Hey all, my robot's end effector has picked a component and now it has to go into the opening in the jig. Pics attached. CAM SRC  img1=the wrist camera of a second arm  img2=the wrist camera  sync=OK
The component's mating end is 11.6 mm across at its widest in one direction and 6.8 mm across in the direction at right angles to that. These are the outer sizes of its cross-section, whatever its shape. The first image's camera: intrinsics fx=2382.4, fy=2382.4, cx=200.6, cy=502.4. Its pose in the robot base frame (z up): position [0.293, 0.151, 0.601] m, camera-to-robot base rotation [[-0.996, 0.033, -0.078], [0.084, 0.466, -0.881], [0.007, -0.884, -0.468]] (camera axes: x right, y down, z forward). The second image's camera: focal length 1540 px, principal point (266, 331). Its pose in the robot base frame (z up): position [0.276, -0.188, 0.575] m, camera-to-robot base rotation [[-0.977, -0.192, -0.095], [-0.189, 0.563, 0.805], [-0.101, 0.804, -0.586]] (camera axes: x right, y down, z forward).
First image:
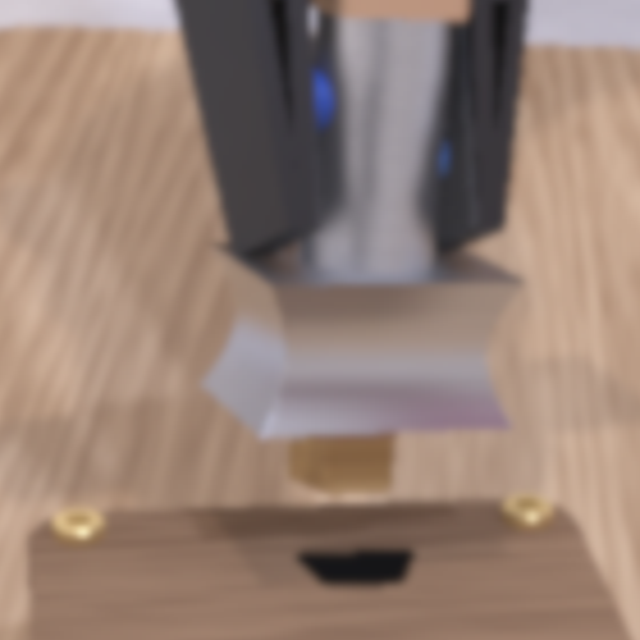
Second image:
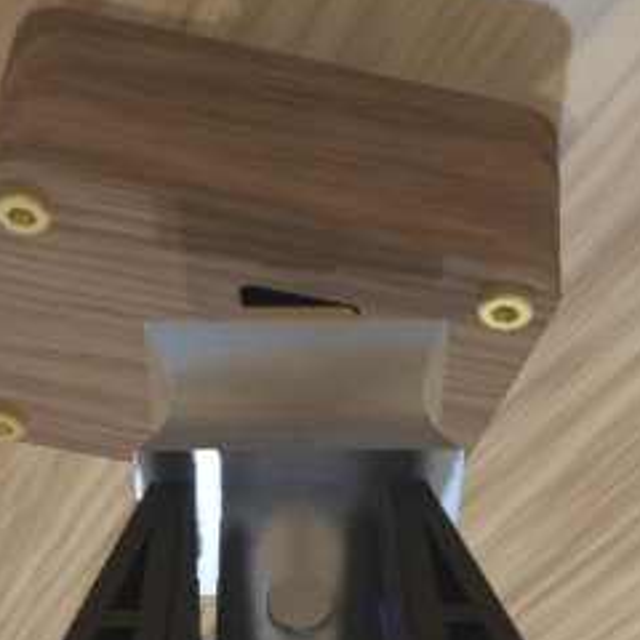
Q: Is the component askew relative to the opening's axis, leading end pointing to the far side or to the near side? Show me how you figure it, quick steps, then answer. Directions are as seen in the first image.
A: Leading end at (347, 484)
30 mm back along its center line: (370, 200)
If it were straight, that would be at (358, 214)
The difference has a component of 19.2 px to the far side
At about 3.58 px/mm, that's 19.2 / 3.58 = 5.4 mm
Its rear end leans asin(5.4 / 30) = 10° that way, so its leading end points to the near side
Answer: near side
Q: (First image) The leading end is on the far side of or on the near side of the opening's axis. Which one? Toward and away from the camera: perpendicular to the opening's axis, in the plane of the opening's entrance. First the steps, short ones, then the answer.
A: The first image: leading end at (347, 484), opening at (358, 568)
The second image: leading end at (295, 331), opening at (294, 316)
Let g be the gap along the axis, d the offset away from the first image's camera, and s the offset to the right in the first image
s ≈ -1.5 mm
In the first image it looks 8.6 mm out along the axis: 0.87 g + 0.49 d = 8.6
In the second image it looks 1.4 mm out along the axis: 0.8 g - 0.57 d + 0.18 s = 1.4
Solving: g = 6.4 mm, d = 6.1 mm
Answer: far side
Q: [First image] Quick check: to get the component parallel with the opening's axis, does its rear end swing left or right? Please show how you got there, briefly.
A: Leading end at (347, 484)
30 mm back along its center line: (370, 200)
If it were straight, that would be at (358, 214)
The difference has a component of 11.1 px right
At about 10.06 px/mm, that's 11.1 / 10.06 = 1.1 mm
Its rear end leans asin(1.1 / 30) = 2° that way, so its leading end points left
Answer: left
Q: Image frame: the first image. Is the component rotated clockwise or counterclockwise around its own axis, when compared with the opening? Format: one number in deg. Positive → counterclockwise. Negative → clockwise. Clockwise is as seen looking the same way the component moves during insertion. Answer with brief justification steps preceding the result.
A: Across its leading end, its midline runs from (298, 486) to (395, 482)
Matched to the opening, that would run from (295, 483) to (398, 486)
So it's rolled about 12° counterclockwise
Answer: 12
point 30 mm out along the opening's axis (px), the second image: (264, 577)
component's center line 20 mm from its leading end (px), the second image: (297, 491)
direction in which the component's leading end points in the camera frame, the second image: [0.00, -0.71, 0.71]
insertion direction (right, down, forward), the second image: [0.10, -0.80, 0.59]
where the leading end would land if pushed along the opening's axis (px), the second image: (301, 279)
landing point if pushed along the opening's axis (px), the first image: (345, 539)
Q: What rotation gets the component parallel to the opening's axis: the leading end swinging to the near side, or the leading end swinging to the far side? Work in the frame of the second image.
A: near side
